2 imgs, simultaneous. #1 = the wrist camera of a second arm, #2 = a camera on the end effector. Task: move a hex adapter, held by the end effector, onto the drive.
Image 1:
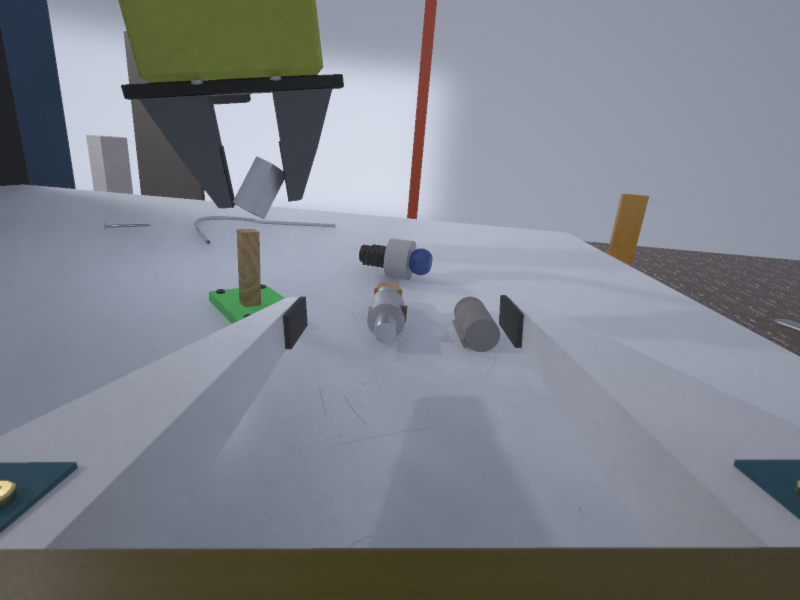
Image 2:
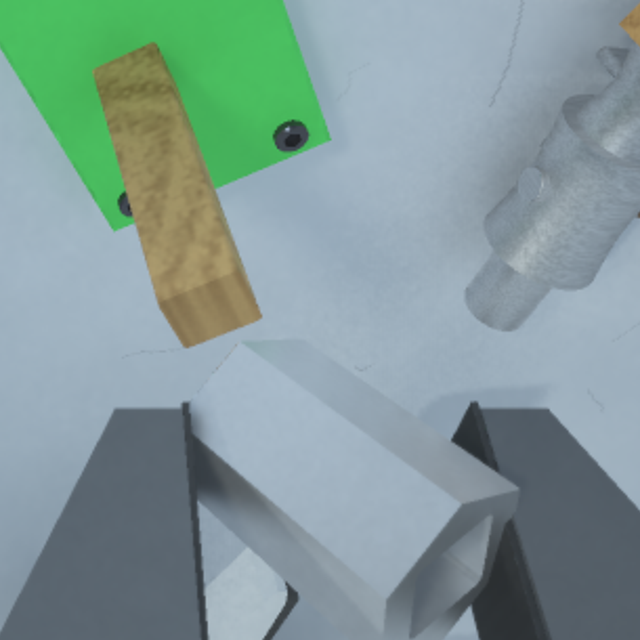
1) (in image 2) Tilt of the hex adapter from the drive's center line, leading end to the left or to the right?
left
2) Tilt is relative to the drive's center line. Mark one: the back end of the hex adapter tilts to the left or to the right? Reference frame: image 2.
right
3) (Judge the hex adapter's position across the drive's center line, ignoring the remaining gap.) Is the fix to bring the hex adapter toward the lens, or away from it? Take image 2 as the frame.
Toward the lens, 3.5 mm.
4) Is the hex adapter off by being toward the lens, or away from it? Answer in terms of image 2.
Away from the lens, 3.5 mm.
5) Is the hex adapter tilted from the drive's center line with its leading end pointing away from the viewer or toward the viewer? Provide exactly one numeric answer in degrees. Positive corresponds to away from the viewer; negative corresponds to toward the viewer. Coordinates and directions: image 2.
4
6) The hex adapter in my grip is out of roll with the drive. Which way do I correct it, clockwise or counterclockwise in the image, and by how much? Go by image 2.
Counterclockwise, by 21°.
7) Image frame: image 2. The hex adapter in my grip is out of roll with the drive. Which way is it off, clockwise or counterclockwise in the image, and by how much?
Clockwise, by 21°.
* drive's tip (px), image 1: x=248, y=230
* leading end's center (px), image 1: x=248, y=211
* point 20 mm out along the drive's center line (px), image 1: x=246, y=192
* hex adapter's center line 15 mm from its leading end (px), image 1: x=261, y=186
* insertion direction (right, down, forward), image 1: [-0.08, 0.94, 0.32]
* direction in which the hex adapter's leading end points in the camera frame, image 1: [-0.45, 0.89, -0.01]
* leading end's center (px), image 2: x=240, y=410
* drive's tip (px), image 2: x=211, y=311
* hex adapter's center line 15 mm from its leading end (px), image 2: x=348, y=496
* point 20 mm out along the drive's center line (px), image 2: x=262, y=467
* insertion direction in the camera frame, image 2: [-0.16, -0.70, 0.70]
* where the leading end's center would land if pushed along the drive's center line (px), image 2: x=214, y=330
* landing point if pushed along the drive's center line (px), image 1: x=248, y=231
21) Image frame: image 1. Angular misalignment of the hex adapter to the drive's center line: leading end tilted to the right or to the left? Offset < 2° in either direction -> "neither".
left
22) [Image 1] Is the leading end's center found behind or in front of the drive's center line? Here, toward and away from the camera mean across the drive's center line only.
in front
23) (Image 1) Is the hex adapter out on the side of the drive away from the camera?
No
